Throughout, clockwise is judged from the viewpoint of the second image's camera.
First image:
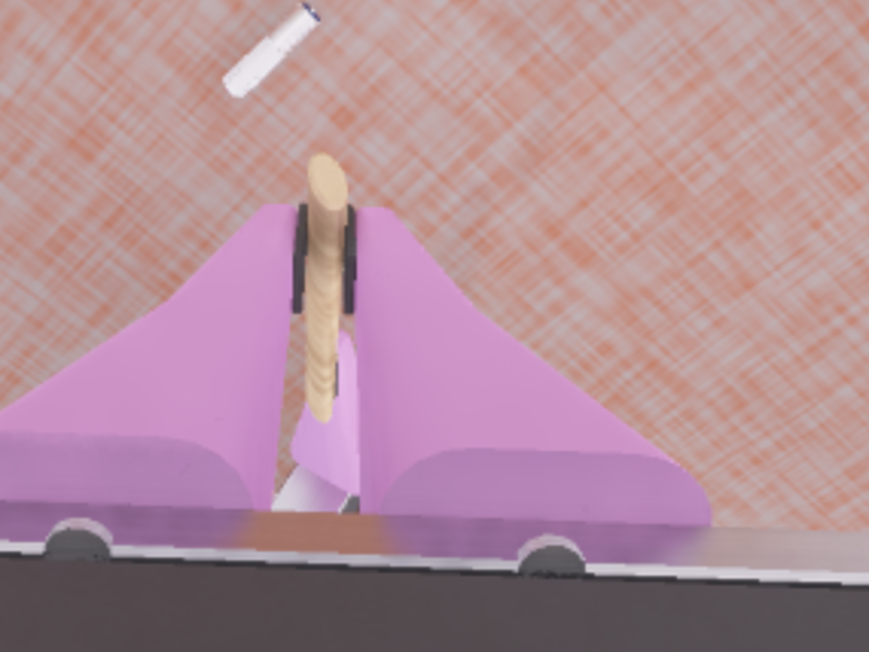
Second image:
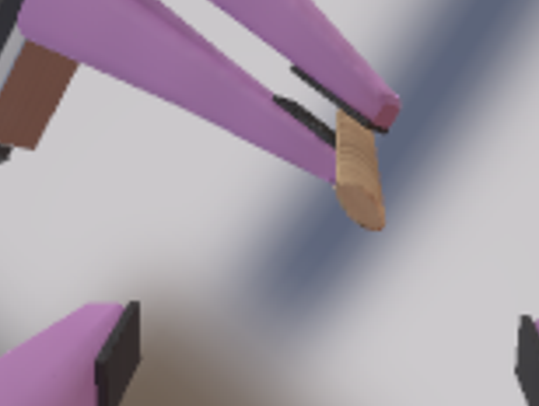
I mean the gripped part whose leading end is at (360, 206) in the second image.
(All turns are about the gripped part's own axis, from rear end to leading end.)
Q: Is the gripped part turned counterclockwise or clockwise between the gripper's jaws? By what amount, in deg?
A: clockwise, 16.4 degrees
